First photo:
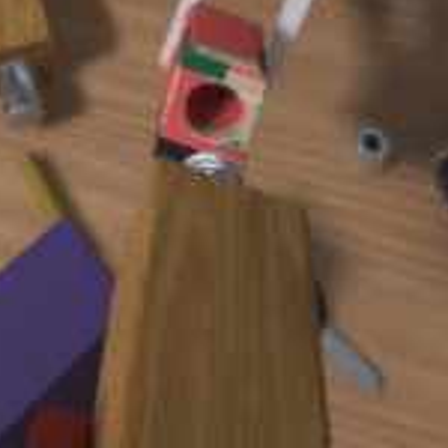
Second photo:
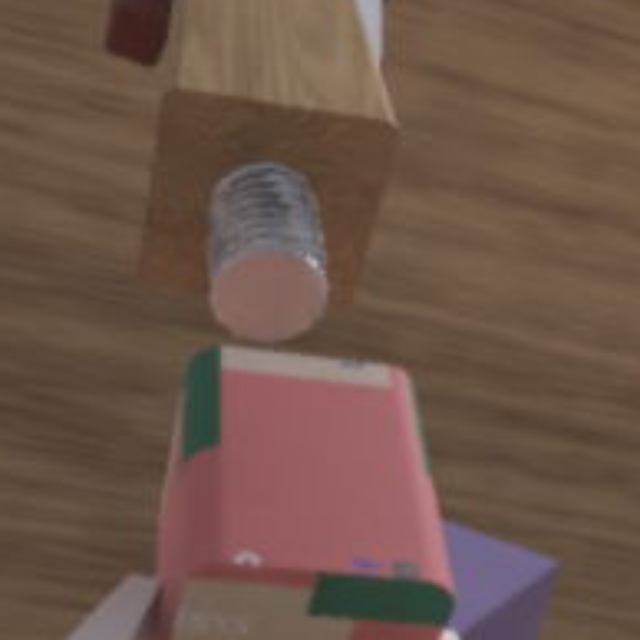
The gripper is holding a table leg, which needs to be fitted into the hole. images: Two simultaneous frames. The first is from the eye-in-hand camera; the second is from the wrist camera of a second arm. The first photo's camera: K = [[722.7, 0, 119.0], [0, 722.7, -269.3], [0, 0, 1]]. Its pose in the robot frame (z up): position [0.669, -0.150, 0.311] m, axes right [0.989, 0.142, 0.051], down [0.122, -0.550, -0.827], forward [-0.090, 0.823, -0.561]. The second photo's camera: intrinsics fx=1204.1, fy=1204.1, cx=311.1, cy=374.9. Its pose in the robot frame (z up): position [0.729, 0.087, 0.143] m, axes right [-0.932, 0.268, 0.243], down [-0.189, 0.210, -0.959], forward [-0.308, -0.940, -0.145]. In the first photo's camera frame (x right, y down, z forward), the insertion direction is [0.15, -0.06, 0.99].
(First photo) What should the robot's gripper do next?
It's lined up and straight, so slide it straight in.
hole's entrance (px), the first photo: (214, 110)
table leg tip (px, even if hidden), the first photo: (211, 182)
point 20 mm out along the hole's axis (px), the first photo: (212, 157)
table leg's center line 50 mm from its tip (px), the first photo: (204, 383)
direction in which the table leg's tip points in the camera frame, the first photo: [0.15, -0.06, 0.99]
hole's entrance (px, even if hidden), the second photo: (278, 454)
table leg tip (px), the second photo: (269, 297)
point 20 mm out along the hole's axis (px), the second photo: (271, 342)
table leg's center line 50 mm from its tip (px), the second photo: (257, 113)
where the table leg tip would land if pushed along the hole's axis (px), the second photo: (278, 454)
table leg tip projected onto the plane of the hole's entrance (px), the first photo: (214, 110)
